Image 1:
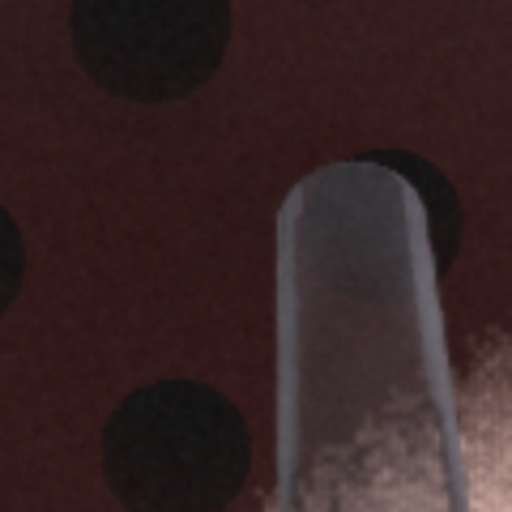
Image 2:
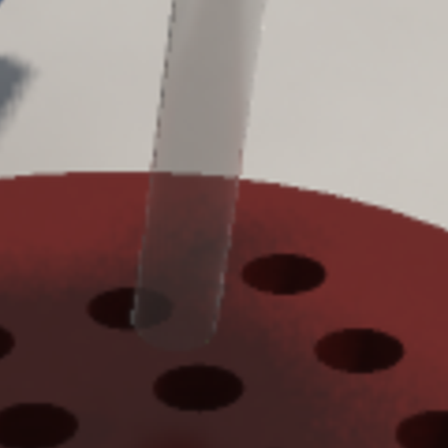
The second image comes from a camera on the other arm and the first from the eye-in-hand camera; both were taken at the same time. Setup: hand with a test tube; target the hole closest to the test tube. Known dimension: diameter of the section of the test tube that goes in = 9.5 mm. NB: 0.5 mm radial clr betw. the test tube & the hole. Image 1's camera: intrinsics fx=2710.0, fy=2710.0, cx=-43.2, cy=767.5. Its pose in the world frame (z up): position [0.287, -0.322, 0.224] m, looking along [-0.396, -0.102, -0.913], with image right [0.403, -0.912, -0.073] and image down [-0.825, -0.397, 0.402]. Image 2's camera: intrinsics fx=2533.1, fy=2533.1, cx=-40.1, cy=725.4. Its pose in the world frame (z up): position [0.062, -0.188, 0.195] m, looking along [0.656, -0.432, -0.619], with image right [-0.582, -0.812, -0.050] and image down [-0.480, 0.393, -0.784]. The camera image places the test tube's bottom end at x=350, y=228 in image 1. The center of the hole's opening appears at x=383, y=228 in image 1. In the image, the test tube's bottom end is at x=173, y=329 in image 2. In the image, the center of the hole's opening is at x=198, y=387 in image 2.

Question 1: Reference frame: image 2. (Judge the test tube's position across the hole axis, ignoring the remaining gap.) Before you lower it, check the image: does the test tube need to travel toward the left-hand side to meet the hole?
No
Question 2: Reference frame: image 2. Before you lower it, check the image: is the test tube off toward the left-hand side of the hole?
Yes
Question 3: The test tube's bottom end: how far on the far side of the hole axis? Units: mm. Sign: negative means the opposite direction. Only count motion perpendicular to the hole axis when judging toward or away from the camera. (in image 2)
-1.6
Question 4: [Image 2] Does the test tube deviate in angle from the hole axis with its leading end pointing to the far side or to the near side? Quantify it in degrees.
4.7° to the far side
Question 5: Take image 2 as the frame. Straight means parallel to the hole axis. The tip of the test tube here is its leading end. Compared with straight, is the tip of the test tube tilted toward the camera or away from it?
The tip is tilted 4.7° away from the camera.
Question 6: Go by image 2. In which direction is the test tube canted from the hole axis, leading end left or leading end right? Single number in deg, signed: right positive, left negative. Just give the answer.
-6.6
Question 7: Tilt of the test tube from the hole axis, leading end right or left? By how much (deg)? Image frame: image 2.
6.6° left
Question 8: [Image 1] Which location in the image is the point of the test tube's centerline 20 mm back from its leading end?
x=360, y=354
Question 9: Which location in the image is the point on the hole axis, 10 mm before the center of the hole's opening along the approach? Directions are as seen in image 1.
x=394, y=263
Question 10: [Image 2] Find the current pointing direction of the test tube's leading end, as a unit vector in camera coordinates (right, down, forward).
[-0.06, 0.72, 0.69]
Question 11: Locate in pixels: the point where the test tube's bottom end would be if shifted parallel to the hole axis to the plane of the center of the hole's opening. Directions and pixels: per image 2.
x=173, y=395
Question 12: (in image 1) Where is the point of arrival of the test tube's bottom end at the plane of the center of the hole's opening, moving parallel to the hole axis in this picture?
x=343, y=199
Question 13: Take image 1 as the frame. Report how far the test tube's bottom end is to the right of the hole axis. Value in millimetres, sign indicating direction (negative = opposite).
-2.7
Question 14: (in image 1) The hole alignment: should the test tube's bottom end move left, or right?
Right
